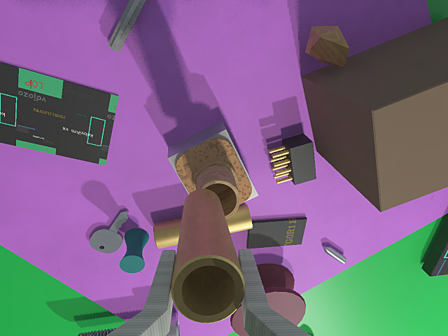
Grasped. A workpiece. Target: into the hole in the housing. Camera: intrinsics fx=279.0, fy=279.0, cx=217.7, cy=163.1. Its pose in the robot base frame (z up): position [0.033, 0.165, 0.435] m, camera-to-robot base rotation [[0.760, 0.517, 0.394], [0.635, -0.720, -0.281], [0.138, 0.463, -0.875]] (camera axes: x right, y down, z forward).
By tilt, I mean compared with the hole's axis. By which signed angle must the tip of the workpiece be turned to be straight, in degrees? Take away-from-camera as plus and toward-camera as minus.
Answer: -10°
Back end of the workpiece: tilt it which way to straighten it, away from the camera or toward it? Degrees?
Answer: Away from the camera, 10°
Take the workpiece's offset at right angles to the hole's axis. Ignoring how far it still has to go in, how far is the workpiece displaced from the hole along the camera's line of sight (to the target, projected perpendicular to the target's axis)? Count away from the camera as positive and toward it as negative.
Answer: -2 mm
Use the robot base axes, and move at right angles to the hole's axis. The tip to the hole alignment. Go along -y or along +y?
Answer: +y
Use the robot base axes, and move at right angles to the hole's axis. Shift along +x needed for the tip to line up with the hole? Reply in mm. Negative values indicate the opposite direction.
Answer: 8
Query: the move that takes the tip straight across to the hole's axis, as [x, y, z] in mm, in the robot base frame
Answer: [8.0, 4.7, 1.0]
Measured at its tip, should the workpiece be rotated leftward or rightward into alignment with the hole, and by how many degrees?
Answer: Rightward, 2°
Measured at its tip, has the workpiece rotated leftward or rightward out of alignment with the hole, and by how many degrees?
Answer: Leftward, 2°
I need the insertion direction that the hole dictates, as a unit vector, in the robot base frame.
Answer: [0.17, -0.08, -0.98]
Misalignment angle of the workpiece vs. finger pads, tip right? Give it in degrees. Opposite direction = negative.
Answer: -2
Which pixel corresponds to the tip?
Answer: x=202, y=206
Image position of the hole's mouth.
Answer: x=218, y=200
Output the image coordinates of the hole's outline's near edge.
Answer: x=217, y=183
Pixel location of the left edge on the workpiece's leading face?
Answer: x=183, y=208
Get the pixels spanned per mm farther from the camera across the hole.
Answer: 1.5
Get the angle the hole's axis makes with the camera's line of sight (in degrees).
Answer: 26°
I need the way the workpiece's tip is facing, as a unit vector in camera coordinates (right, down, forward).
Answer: [-0.08, -0.14, 0.99]
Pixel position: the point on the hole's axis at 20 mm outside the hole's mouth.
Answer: x=220, y=217
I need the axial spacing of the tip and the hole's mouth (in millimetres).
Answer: 10 mm
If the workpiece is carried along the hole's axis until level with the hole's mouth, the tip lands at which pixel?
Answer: x=202, y=199
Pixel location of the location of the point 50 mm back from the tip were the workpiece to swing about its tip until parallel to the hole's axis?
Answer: x=202, y=265
